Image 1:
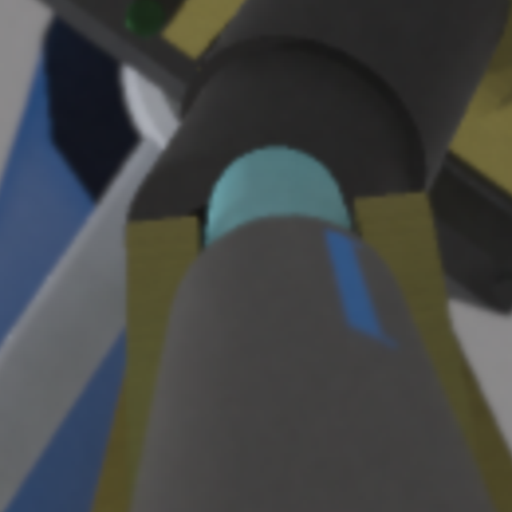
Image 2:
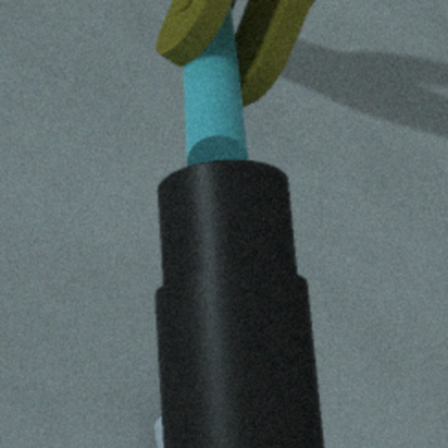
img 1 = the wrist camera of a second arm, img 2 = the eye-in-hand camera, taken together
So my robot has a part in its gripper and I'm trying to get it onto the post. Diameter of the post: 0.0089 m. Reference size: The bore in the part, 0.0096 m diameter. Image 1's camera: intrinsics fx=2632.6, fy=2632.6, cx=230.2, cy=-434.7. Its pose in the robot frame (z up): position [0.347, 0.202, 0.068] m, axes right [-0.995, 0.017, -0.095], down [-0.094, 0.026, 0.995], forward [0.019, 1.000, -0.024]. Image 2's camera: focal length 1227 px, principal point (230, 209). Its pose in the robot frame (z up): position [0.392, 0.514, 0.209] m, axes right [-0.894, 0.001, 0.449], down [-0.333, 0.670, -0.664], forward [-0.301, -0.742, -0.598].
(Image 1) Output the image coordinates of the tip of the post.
(276, 215)

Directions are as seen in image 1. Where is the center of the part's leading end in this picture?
(237, 260)

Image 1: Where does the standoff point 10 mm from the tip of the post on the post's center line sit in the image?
(275, 200)

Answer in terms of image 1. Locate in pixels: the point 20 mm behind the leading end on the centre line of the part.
(321, 115)

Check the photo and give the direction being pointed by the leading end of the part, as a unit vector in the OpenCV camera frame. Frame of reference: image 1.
[-0.33, 0.33, -0.89]

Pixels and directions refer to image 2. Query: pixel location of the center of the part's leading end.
(222, 184)

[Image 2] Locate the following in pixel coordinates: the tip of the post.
(217, 161)

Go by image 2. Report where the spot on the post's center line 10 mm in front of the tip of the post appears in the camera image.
(220, 202)

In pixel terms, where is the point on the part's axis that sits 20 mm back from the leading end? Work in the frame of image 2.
(234, 330)

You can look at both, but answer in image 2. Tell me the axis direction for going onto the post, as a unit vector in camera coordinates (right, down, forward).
[-0.05, -0.59, 0.80]

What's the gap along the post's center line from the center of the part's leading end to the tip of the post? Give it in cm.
1.3 cm

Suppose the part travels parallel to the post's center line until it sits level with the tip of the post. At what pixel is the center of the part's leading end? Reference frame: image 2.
(218, 130)

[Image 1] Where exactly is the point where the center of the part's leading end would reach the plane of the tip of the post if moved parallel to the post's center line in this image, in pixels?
(236, 285)

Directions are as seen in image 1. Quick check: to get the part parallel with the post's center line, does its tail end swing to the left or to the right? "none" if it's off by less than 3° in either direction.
Left

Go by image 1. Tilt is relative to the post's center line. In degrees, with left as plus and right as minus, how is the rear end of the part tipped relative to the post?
-19°

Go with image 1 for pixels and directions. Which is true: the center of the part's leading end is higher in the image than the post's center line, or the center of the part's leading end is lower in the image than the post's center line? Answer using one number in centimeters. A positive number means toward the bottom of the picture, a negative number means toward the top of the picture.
0.4

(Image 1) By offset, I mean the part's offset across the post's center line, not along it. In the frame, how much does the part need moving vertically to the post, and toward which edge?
4 mm, toward the top edge

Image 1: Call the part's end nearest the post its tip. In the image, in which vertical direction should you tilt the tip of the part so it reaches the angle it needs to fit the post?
Up

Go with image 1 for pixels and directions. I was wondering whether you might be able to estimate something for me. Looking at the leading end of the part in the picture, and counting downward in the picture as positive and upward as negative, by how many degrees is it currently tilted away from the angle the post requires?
+27°
